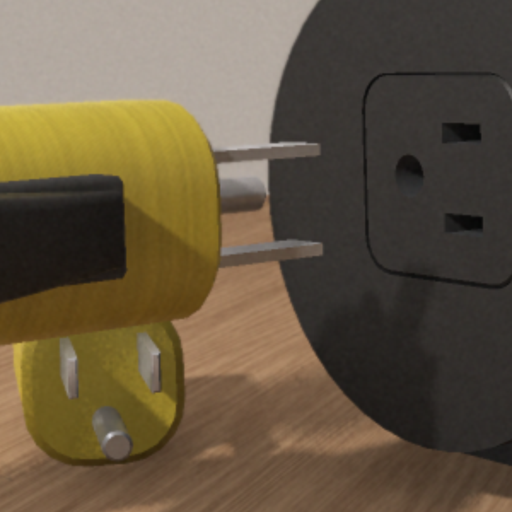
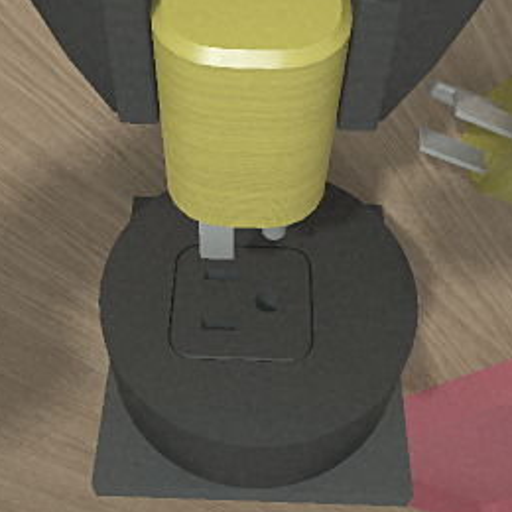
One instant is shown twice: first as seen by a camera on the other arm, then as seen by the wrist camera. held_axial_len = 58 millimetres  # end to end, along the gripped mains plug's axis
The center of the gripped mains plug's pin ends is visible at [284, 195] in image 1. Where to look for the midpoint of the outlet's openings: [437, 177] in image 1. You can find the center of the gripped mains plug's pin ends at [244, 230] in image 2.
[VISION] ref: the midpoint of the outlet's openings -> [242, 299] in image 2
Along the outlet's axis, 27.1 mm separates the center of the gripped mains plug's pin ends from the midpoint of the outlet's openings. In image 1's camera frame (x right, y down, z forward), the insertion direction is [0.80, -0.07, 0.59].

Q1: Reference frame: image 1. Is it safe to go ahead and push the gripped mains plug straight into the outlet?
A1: Yes. It's lined up and straight, so guide it straight in.

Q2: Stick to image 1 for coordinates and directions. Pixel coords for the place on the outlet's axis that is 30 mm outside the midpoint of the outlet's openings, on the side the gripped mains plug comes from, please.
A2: [266, 195]

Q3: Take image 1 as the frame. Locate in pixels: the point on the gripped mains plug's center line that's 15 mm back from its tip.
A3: [189, 204]

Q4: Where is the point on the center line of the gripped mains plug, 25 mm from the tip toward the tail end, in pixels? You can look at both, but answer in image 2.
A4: [247, 148]

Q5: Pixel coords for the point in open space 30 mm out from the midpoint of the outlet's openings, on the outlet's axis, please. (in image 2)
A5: [244, 223]

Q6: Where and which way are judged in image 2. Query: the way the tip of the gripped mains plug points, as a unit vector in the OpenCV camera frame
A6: [-0.01, 0.61, 0.79]

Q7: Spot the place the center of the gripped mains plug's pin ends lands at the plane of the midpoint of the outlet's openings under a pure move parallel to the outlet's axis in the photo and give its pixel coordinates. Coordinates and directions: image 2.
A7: [242, 298]

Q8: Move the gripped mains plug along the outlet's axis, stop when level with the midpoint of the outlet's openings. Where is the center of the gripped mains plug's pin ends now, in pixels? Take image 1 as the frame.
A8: [437, 179]
